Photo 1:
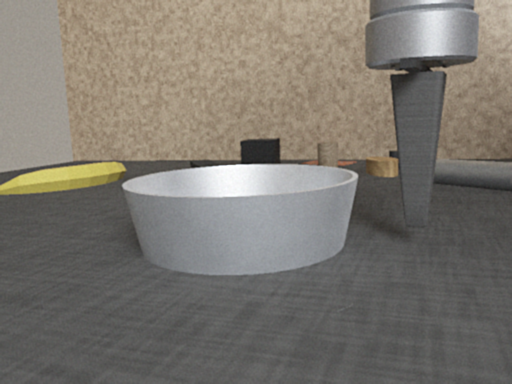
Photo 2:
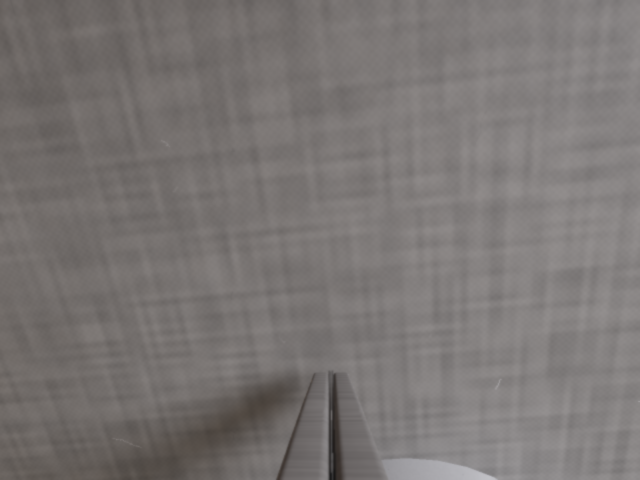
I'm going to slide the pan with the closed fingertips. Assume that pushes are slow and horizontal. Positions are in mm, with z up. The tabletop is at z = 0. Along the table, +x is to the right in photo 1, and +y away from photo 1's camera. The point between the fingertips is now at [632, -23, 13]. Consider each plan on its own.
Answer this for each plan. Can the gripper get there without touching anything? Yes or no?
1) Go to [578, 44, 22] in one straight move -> No
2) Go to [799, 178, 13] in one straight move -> No
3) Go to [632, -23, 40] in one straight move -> Yes
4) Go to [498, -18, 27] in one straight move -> No
